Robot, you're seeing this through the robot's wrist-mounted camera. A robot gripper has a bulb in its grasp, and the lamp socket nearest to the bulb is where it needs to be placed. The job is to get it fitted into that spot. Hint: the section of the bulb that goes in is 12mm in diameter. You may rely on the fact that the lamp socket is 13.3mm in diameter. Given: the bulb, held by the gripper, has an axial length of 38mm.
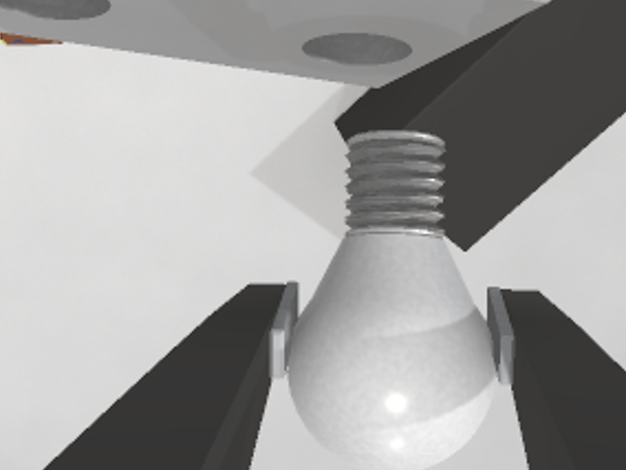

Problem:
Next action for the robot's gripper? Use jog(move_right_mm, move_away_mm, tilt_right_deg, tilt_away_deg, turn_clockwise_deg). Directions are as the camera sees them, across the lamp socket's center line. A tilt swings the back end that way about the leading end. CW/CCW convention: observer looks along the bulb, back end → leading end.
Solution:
jog(-4.9, 0.2, 0, 0, 0)
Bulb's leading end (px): x=395, y=140
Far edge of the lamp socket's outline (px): x=357, y=65
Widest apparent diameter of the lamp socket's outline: 110 px
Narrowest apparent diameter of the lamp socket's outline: 32 px
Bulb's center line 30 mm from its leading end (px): x=390, y=398
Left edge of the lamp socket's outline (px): x=302, y=48
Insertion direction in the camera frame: [0.03, -0.98, 0.19]
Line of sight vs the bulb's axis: 78°
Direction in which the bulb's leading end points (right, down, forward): [0.03, -0.98, 0.19]
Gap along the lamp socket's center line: 11.1 mm
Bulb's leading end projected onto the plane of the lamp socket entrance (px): x=397, y=50
